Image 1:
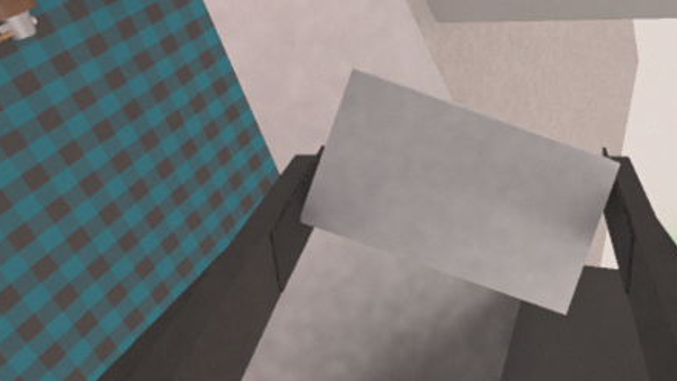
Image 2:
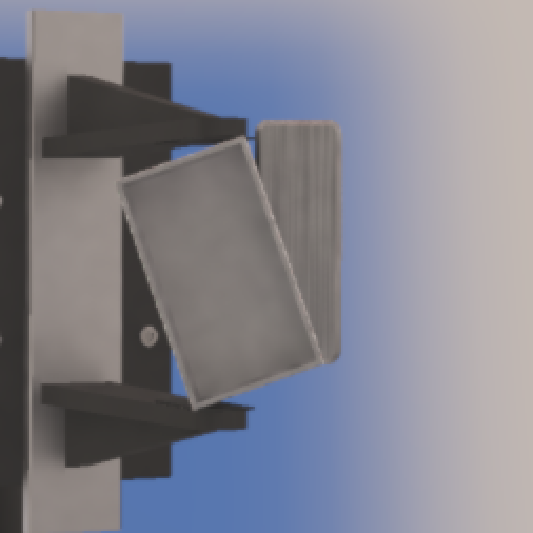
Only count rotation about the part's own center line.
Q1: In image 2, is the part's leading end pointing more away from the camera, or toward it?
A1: toward
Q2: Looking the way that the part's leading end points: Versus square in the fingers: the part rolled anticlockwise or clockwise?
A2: clockwise
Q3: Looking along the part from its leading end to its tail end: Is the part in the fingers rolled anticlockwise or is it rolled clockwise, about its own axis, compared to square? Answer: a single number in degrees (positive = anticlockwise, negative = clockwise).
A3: 19
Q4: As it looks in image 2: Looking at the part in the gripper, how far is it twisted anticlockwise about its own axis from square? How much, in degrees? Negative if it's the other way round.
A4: 19
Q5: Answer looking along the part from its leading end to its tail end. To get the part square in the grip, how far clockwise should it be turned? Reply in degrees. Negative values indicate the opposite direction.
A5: 19
